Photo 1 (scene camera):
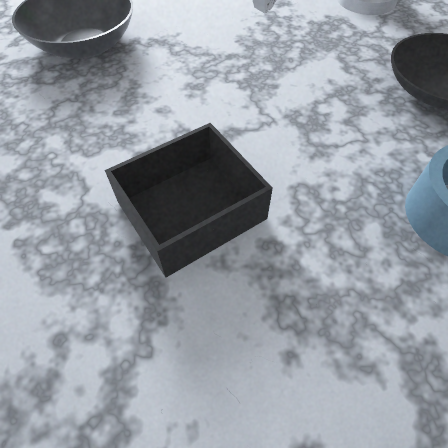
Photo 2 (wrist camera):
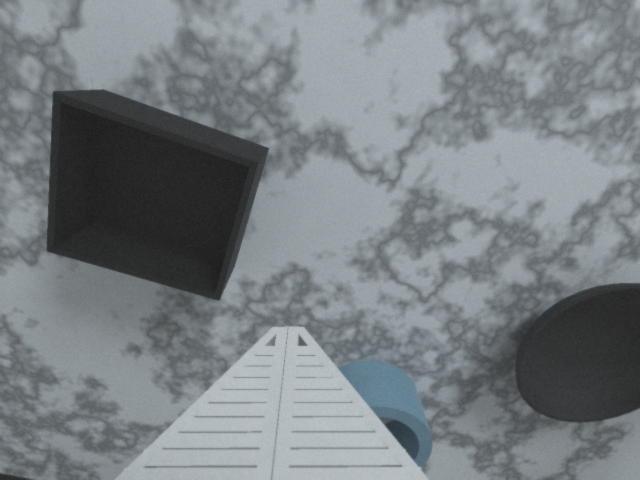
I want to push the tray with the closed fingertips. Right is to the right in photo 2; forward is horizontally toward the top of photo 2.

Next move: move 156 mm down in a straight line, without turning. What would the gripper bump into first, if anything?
The tray
